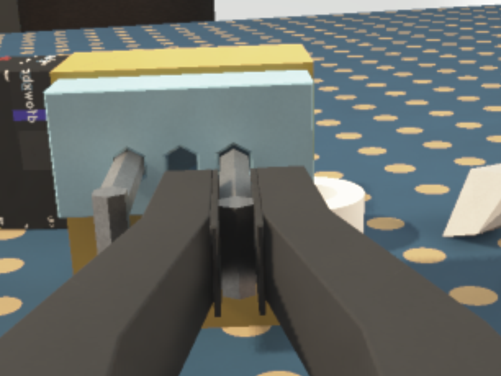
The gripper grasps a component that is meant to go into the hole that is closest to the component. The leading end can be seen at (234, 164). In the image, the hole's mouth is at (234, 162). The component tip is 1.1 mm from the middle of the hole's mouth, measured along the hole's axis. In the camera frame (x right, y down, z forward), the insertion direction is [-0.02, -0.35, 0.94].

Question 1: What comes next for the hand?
It's lined up and straight, so push it straight in.
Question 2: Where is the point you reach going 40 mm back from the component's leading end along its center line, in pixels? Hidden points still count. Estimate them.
(236, 219)
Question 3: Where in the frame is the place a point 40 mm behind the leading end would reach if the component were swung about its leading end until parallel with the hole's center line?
(236, 219)
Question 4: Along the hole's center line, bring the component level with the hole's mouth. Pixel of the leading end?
(234, 162)
